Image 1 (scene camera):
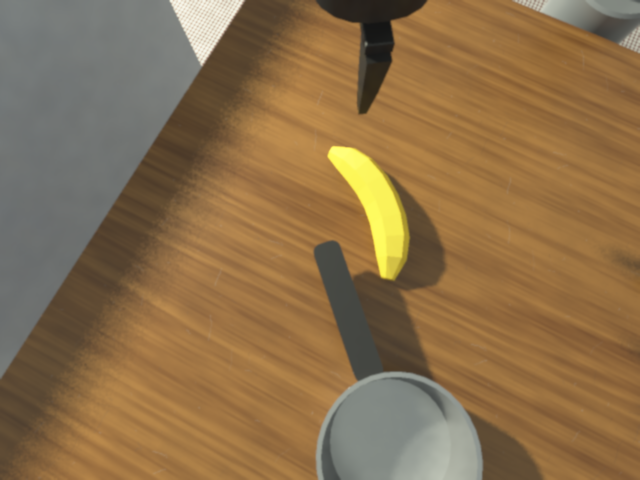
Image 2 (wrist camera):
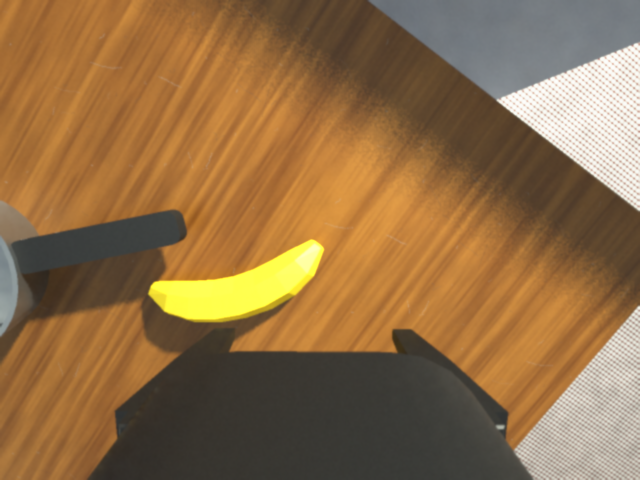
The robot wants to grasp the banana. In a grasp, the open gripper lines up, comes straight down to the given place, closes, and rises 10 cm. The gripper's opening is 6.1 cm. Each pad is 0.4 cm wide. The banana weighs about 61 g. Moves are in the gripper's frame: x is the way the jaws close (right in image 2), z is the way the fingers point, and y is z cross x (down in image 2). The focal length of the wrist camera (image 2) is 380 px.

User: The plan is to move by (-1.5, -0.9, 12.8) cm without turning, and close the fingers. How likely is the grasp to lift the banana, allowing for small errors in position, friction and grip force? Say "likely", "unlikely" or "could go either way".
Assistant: unlikely
